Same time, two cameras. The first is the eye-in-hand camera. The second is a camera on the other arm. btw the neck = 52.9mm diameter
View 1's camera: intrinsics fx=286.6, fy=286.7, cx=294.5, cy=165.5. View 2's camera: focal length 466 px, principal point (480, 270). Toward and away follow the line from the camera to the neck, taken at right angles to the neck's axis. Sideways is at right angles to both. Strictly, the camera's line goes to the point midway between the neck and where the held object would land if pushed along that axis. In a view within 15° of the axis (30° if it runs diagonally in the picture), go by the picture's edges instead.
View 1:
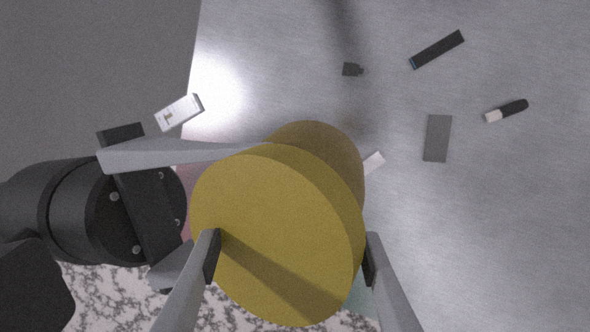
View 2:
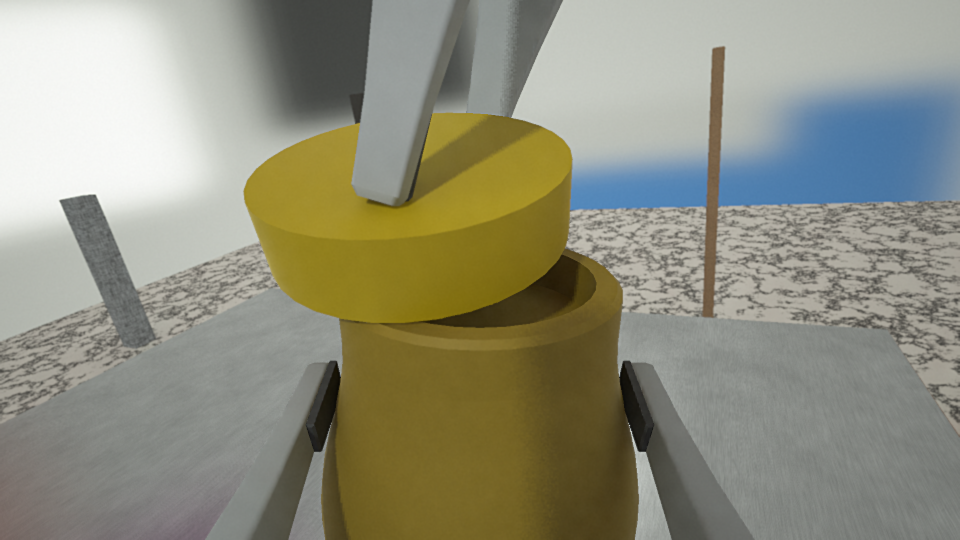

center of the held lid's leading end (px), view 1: (283, 224)
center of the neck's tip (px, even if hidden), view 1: (277, 241)
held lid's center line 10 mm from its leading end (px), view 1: (268, 238)
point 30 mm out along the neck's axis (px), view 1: (250, 300)
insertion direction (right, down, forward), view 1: [0.20, -0.32, 0.92]
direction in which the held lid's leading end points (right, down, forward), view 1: [0.44, -0.28, 0.85]
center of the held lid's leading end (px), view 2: (422, 229)
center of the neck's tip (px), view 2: (479, 275)
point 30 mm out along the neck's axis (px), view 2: (479, 108)
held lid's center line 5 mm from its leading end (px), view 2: (418, 206)
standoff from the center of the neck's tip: 7.2 mm
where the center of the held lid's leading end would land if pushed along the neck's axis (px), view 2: (423, 263)
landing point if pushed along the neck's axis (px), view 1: (287, 214)
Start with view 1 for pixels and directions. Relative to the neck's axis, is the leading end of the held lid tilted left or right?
right
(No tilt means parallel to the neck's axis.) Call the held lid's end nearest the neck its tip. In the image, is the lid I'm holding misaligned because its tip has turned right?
Yes
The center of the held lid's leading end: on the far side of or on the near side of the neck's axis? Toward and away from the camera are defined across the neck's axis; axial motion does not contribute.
near side
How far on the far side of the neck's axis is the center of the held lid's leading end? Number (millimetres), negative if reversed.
-13.3
